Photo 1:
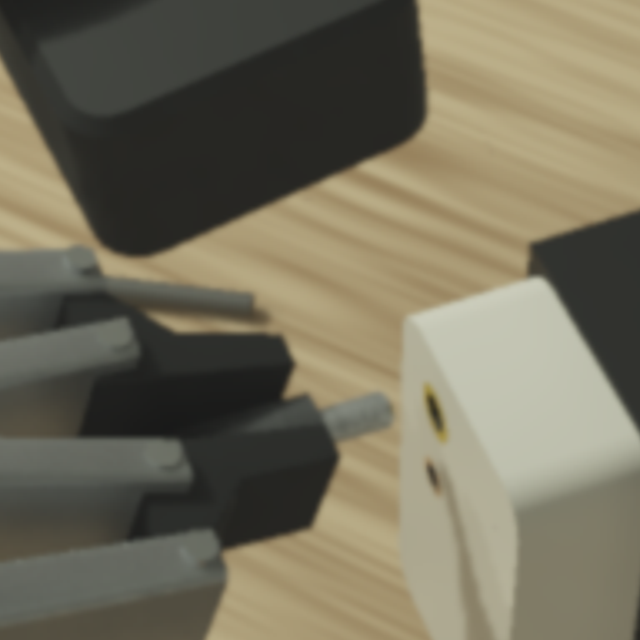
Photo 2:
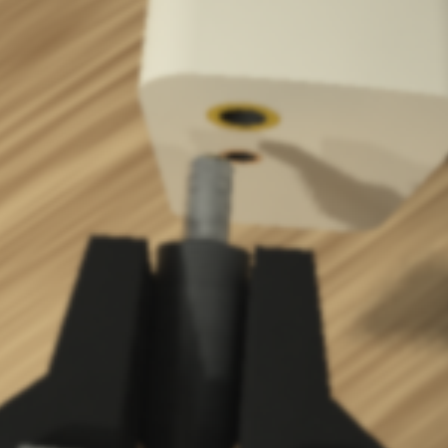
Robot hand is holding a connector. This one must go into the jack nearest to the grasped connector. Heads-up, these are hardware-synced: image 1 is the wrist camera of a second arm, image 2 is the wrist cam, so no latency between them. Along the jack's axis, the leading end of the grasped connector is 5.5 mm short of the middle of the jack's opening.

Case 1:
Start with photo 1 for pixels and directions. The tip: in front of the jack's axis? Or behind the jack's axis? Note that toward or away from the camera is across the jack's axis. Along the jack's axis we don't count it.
Behind
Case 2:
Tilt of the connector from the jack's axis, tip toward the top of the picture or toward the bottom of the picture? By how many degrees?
1° down
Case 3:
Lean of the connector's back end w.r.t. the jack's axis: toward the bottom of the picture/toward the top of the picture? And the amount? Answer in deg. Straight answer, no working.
1° up
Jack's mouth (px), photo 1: [435, 413]
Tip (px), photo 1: [389, 407]
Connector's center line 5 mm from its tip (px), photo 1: [356, 417]
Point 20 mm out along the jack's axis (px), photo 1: [301, 456]
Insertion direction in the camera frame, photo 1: [0.93, -0.26, 0.26]
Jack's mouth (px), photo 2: [243, 117]
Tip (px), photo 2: [210, 159]
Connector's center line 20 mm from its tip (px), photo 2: [197, 330]
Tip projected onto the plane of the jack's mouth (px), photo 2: [214, 116]
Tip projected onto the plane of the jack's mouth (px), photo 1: [425, 396]
